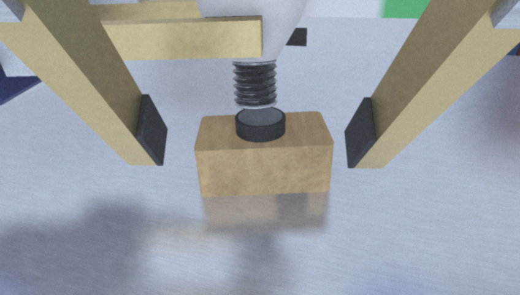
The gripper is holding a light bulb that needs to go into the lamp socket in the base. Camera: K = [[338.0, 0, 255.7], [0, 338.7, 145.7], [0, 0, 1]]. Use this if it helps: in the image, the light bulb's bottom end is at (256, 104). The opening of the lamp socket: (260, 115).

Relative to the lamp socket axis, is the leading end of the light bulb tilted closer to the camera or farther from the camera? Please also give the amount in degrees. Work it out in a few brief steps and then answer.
If it were straight, the light bulb would be seen about 67° from end-on
It's seen about 75° from end-on
Its upper end leans 75 - 67 = 8° farther from the camera, so its leading end points closer to the camera
Final answer: Closer, 8°
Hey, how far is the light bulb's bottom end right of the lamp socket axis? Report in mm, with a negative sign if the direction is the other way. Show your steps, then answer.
Leading end at (256, 104), lamp socket at (260, 115)
Gap along the axis ≈ 8.5 mm
Pushed straight in, it lands at (256, 117)
Its miss has a component of 3.7 px left
Scale that way ≈ 1.65 px/mm
Offset = 3.7 / 1.65 = 2.2 mm
Final answer: -2.2
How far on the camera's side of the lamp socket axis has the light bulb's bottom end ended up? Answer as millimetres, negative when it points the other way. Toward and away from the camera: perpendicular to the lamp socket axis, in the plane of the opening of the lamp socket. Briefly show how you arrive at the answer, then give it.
Leading end at (256, 104), lamp socket at (260, 115)
Gap along the axis ≈ 8.5 mm
Pushed straight in, it lands at (256, 117)
Its miss has a component of 1.2 px closer to the camera
Scale that way ≈ 0.71 px/mm
Offset = 1.2 / 0.71 = 1.7 mm
Final answer: 1.7
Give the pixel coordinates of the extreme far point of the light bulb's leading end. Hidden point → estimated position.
(255, 99)
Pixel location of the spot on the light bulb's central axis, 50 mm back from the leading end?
(252, 12)
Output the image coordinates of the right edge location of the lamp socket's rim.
(282, 115)
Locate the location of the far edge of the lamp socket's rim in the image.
(259, 106)
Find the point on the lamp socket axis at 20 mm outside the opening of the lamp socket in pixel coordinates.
(259, 84)
